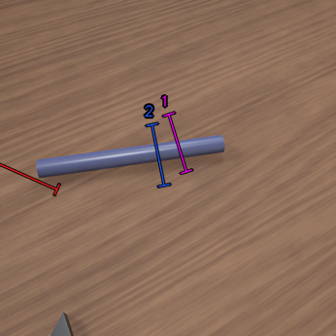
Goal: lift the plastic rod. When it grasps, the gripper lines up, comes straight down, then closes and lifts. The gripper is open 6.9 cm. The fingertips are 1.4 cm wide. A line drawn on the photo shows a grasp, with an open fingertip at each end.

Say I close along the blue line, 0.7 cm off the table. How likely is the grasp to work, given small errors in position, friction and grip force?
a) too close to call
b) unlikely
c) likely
c
